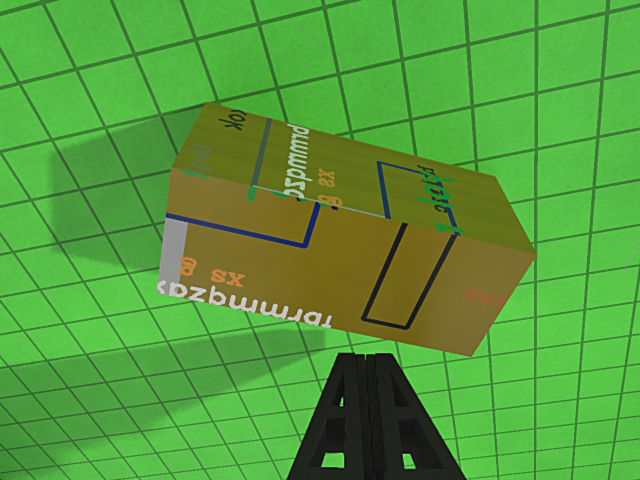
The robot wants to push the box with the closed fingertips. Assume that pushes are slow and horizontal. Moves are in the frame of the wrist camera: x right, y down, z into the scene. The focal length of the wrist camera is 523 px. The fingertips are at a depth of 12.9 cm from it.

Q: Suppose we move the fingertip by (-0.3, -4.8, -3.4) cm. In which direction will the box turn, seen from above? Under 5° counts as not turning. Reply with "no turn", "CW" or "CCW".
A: CCW
